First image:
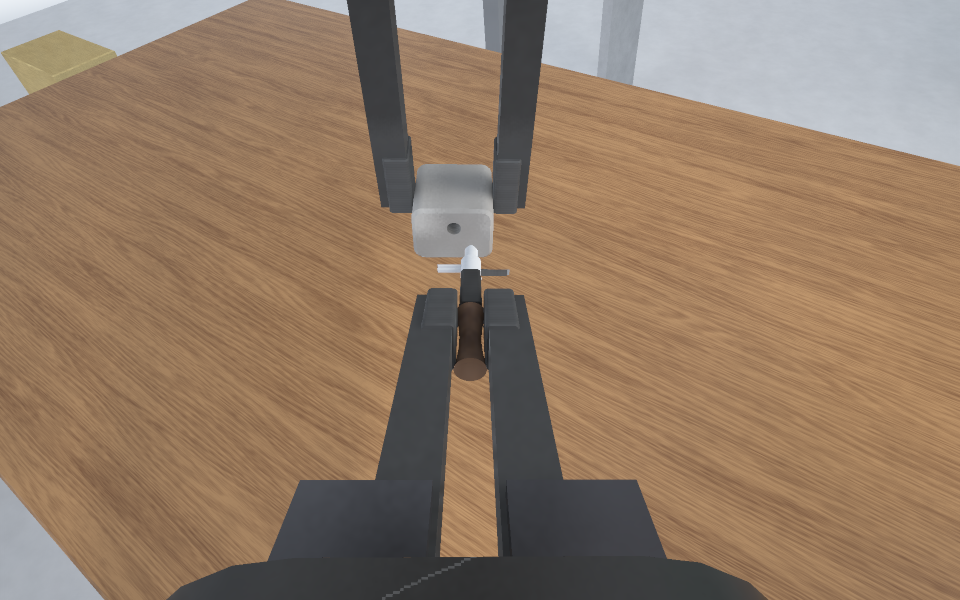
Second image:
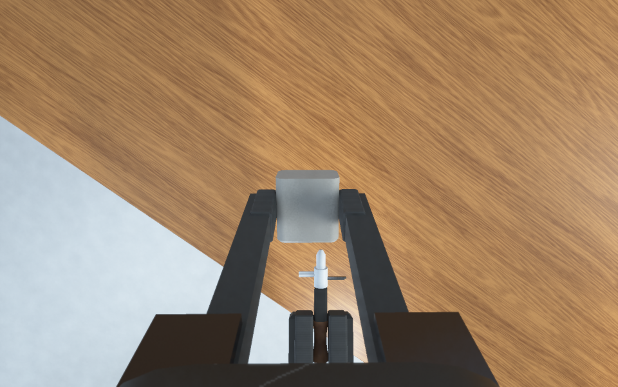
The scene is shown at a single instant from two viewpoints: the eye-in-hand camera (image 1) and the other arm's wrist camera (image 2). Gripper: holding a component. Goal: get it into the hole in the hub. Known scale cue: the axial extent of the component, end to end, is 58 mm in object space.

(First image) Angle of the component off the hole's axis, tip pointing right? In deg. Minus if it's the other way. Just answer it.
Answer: 0

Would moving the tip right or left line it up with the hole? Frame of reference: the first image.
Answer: Left

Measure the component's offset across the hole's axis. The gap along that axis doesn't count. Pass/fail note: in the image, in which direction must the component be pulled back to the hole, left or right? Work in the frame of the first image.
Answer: Left

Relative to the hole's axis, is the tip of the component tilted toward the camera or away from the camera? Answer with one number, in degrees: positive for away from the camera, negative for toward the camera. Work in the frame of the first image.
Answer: 5

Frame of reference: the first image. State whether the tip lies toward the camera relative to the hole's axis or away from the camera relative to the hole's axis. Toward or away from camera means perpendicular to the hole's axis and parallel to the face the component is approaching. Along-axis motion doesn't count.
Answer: Away

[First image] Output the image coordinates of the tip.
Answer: (470, 247)

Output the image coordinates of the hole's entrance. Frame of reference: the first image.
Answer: (453, 228)

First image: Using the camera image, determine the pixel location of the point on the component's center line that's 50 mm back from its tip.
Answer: (470, 347)

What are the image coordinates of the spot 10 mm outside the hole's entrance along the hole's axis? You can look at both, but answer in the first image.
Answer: (453, 246)

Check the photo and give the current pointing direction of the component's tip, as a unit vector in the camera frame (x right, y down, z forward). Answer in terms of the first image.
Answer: [-0.02, -0.63, 0.77]

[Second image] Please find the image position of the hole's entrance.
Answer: (308, 237)

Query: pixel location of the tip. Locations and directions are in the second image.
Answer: (321, 249)

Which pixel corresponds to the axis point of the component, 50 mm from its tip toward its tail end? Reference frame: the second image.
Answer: (320, 343)

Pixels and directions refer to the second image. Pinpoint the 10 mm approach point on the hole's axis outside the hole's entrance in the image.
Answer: (308, 257)

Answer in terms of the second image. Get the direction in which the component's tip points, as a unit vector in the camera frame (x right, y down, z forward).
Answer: [0.00, -0.99, -0.16]

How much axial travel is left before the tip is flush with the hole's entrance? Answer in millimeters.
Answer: 7.3 mm

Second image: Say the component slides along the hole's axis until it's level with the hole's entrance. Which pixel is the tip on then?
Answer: (321, 235)

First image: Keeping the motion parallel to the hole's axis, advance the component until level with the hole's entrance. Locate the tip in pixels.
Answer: (470, 234)
